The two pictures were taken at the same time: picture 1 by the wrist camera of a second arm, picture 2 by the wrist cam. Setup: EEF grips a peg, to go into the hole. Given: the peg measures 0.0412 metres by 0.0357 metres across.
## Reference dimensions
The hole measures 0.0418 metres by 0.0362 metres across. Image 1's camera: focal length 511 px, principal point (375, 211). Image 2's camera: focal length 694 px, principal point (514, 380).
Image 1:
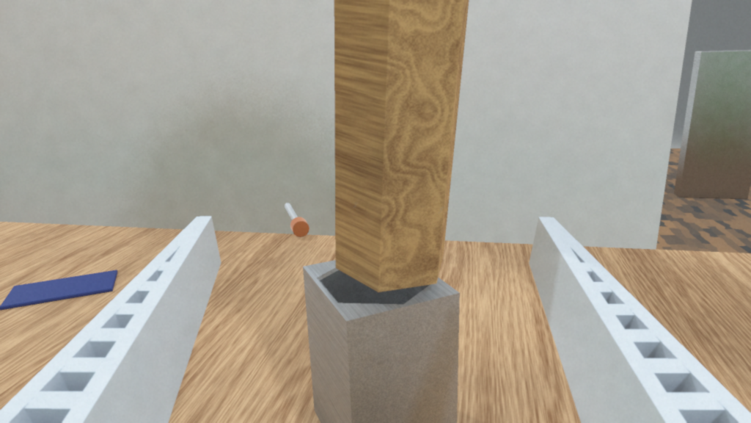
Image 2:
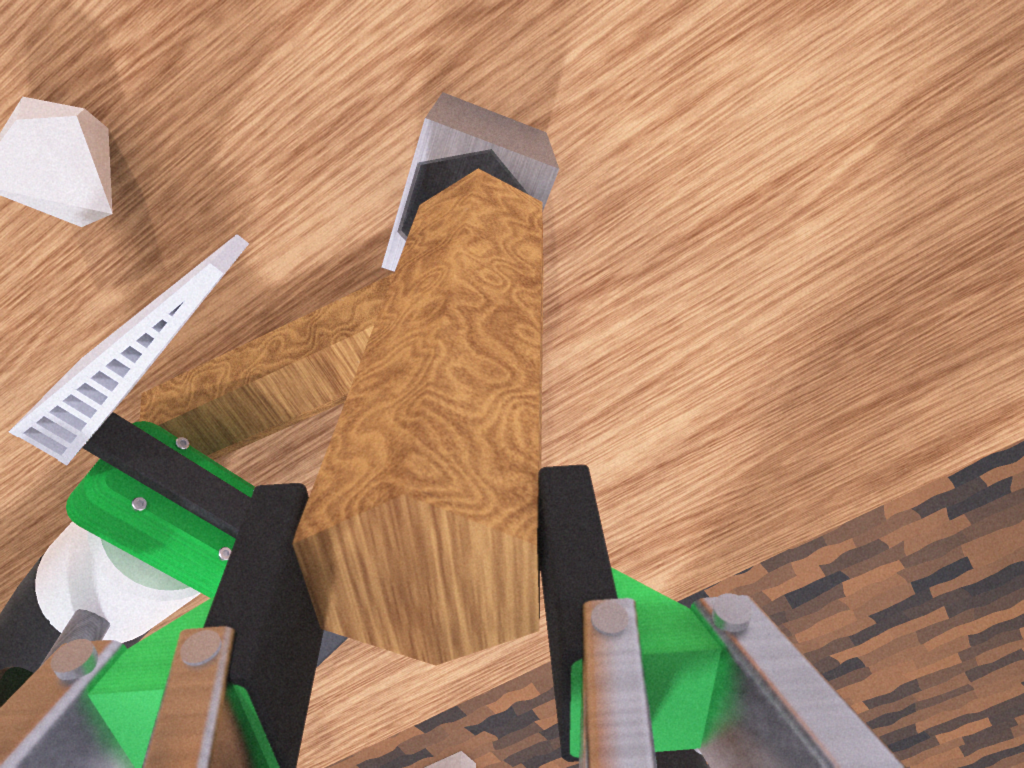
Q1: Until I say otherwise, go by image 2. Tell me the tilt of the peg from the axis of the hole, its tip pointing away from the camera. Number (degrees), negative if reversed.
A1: -8
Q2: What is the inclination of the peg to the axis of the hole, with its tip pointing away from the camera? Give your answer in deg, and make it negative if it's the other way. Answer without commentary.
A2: -8
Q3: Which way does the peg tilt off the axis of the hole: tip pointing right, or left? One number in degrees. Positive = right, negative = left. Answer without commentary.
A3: 2
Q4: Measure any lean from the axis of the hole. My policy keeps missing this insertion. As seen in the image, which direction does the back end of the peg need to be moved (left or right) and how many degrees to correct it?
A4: Right, 2 degrees
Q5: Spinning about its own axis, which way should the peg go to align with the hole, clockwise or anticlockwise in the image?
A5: It should go clockwise.
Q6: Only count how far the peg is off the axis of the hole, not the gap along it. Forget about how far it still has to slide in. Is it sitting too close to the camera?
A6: No
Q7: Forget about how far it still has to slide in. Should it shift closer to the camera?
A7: Yes
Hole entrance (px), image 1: (375, 278)
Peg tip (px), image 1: (391, 260)
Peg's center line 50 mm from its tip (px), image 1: (397, 126)
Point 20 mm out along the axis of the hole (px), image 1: (374, 226)
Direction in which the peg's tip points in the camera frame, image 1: [-0.03, 0.90, 0.43]
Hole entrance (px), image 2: (467, 219)
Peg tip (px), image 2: (483, 236)
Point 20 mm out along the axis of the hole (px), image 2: (464, 239)
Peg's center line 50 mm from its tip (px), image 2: (467, 325)
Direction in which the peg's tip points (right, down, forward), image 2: [0.04, -0.59, 0.80]
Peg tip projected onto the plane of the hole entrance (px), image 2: (483, 230)
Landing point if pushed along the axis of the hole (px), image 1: (391, 277)
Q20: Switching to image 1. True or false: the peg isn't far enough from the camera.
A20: False
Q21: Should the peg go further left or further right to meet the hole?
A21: left
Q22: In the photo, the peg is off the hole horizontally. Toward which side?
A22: The right side
